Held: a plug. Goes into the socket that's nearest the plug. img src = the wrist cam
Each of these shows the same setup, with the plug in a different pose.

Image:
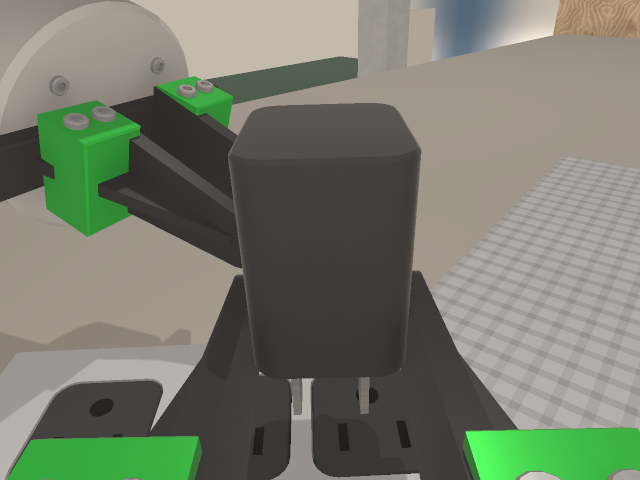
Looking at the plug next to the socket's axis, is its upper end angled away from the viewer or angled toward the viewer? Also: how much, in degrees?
0°

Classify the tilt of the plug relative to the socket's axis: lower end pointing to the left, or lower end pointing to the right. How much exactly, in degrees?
0°

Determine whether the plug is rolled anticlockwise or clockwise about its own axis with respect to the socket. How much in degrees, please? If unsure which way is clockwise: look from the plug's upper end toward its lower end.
clockwise, 2°

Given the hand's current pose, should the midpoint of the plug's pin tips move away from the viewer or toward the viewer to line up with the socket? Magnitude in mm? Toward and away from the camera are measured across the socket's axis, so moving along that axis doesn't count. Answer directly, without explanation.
away, 2.1 mm
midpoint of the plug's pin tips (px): [330, 383]
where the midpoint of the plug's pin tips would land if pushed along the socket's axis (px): [331, 422]
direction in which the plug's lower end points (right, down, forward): [0.03, 0.87, 0.49]

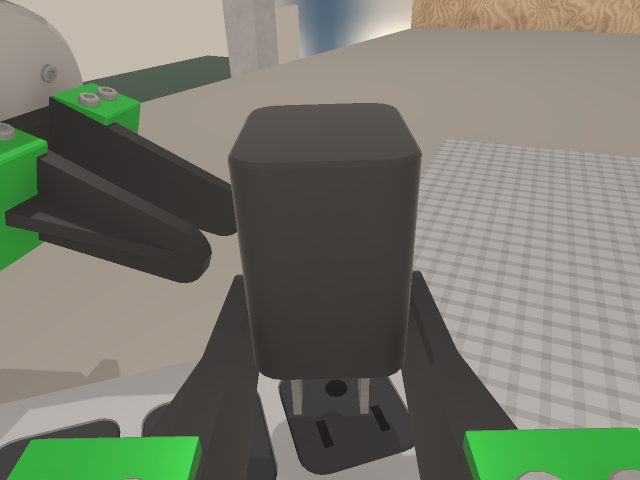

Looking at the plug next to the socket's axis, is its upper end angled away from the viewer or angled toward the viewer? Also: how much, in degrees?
0°

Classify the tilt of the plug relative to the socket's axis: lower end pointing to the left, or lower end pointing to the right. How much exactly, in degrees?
0°

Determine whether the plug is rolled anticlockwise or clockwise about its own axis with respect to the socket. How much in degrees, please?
clockwise, 17°

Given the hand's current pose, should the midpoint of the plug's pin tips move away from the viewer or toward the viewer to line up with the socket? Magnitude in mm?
away, 3.2 mm
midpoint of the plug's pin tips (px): [330, 382]
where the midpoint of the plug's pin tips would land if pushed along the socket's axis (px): [331, 419]
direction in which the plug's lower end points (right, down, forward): [0.03, 0.87, 0.50]
